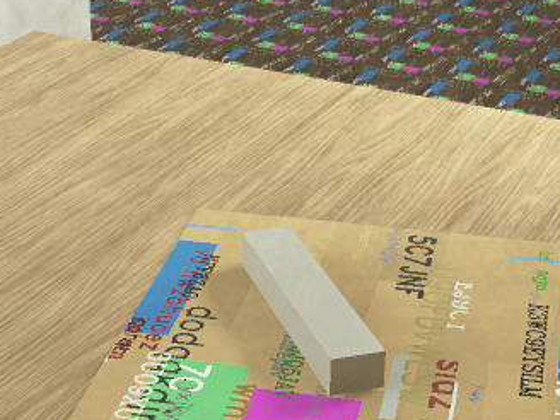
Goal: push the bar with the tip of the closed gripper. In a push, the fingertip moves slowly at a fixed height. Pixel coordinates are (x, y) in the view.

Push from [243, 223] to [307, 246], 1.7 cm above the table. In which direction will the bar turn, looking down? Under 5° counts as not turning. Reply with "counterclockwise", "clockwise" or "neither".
clockwise
